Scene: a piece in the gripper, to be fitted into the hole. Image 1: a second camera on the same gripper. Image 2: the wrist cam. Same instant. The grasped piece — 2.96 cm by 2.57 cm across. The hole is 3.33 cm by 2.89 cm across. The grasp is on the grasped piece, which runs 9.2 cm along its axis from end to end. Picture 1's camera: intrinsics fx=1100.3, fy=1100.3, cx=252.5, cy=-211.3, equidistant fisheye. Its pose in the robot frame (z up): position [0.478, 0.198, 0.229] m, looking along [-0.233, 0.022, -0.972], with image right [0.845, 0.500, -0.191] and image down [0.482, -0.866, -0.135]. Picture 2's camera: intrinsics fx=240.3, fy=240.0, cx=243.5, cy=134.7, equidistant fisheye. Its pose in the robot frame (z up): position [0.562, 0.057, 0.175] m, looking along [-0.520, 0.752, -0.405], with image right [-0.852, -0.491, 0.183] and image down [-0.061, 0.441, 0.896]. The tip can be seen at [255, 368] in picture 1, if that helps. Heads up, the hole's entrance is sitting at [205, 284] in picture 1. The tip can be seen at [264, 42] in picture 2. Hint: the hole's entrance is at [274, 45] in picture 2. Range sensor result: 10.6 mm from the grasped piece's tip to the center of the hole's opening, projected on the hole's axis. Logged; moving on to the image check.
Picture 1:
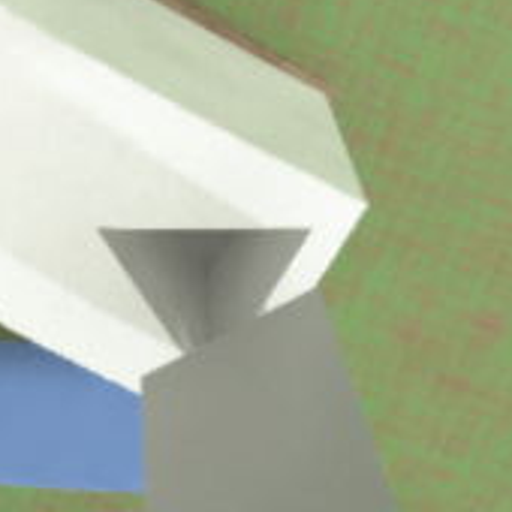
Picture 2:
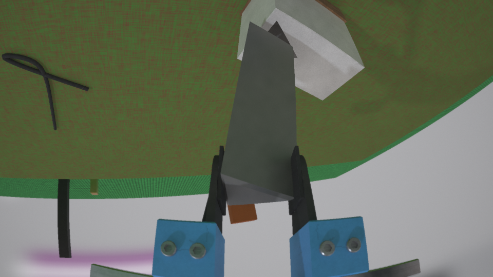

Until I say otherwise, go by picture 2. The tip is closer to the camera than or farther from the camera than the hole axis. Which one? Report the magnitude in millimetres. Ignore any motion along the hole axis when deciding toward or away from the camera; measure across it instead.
Closer, 10.1 mm

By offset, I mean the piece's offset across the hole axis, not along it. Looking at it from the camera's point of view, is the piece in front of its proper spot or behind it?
front
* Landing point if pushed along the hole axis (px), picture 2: [263, 33]
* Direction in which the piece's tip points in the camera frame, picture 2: [0.11, -0.82, 0.56]

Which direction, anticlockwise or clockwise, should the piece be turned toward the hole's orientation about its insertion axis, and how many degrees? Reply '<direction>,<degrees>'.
clockwise,30

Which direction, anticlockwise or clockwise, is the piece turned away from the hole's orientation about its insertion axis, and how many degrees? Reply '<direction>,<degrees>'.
anticlockwise,30
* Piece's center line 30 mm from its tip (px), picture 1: [281, 489]
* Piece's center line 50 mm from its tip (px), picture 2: [257, 105]
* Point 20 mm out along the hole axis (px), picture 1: [205, 345]

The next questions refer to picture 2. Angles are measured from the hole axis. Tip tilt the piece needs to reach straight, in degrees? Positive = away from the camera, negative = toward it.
-3°

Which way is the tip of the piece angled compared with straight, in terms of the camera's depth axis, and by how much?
Away from the camera, 3°
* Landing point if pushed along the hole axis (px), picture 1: [253, 336]
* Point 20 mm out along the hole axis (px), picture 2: [275, 65]

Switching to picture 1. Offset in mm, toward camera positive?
-9.6 mm

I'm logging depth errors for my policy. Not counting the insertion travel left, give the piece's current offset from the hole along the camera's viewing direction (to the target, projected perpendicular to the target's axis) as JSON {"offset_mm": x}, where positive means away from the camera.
{"offset_mm": 9.6}
